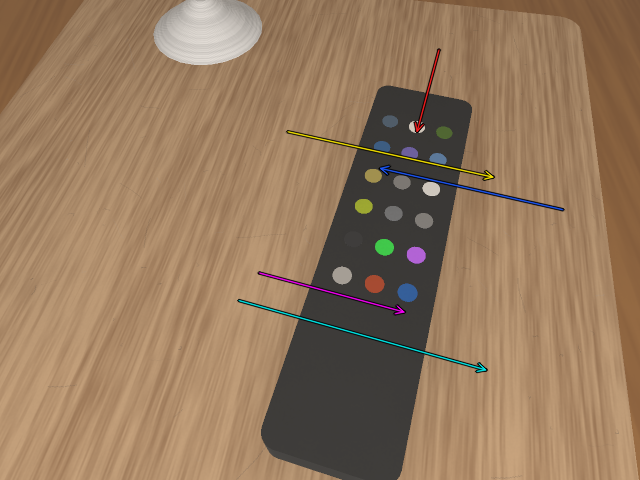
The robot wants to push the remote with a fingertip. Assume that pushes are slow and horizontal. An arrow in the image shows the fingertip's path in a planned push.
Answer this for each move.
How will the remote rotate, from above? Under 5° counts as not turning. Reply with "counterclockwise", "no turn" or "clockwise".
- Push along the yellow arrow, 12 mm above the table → clockwise
